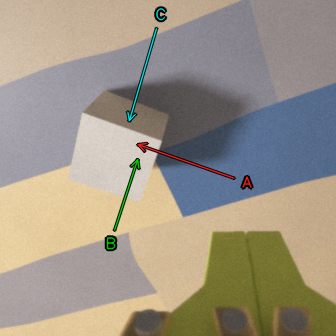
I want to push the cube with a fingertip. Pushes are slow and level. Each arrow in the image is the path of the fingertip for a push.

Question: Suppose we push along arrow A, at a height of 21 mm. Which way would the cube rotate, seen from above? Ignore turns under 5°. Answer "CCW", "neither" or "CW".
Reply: CCW
